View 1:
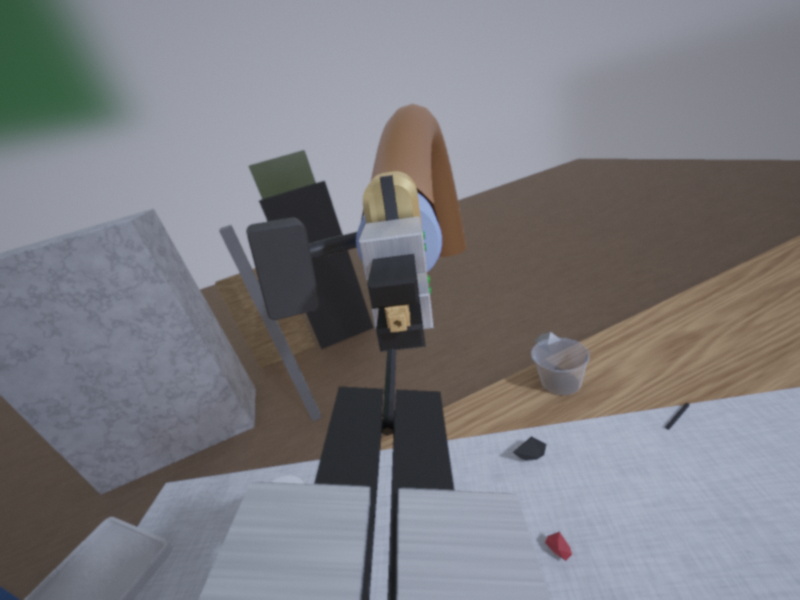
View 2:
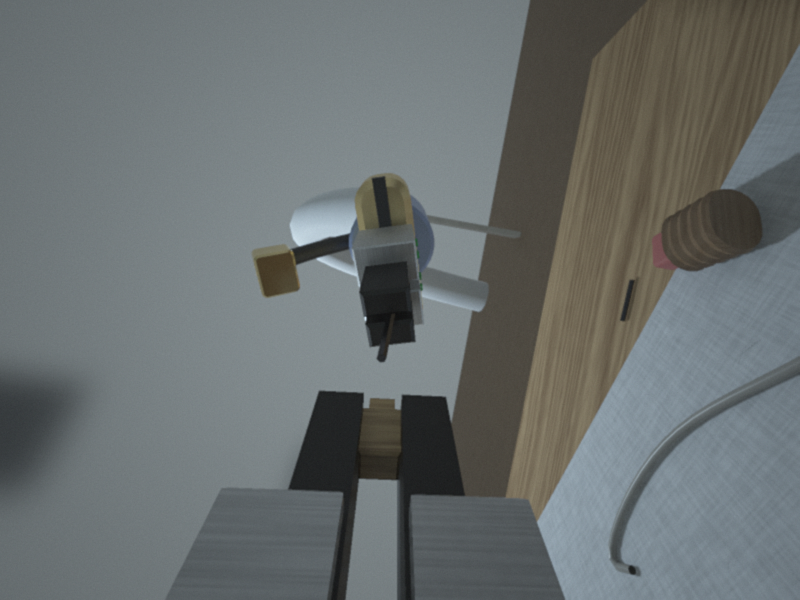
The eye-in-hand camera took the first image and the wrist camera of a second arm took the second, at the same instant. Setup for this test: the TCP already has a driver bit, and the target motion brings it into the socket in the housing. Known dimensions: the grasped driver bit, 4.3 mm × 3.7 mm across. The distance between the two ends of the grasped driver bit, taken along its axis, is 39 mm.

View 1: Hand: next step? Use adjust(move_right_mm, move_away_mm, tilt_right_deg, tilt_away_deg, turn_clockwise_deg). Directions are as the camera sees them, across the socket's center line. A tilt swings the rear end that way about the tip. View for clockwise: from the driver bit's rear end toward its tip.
adjust(2.2, 1.0, 0, -5, -13)
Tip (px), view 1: [391, 352]
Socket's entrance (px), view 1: [397, 324]
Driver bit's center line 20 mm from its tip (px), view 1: [389, 387]
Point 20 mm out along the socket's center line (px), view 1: [397, 347]
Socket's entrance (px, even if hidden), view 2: [382, 406]
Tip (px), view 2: [381, 358]
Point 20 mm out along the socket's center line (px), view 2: [384, 370]
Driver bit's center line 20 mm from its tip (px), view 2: [386, 333]
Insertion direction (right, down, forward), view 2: [0.01, 0.41, -0.91]
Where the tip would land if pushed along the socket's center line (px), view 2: [378, 401]
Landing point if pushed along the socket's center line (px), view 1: [392, 322]

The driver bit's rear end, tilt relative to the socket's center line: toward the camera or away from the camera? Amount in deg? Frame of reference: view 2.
Toward, 1°
